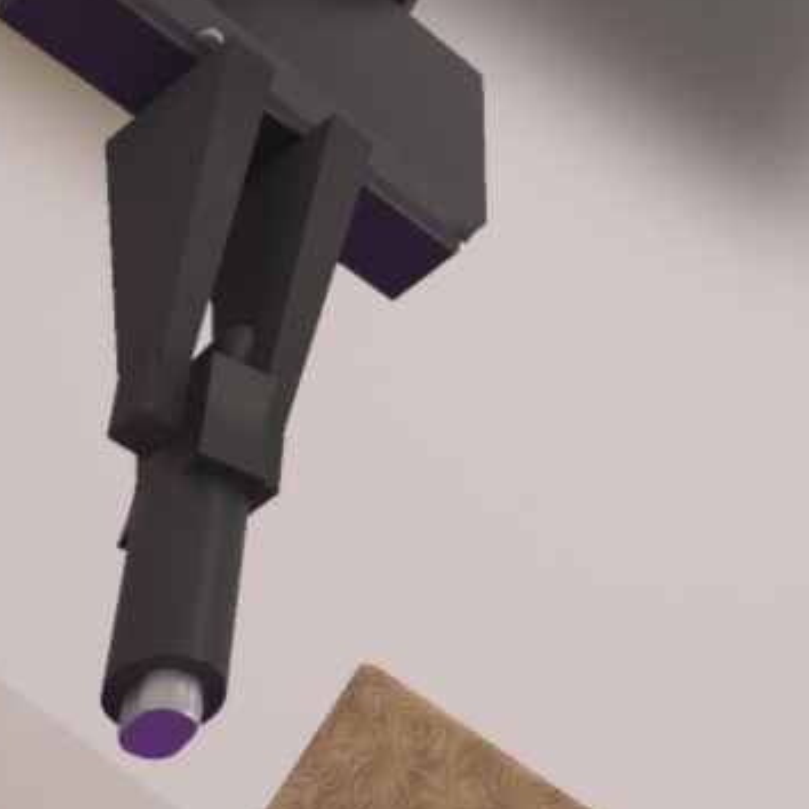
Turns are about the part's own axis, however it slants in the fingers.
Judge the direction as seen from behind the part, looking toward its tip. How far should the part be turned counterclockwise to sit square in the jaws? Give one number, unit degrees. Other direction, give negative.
11
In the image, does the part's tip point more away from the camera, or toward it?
toward
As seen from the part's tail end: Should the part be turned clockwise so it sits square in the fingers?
no
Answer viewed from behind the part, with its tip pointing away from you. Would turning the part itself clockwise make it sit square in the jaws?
no
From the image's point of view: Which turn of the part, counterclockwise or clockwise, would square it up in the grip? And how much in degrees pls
11° clockwise
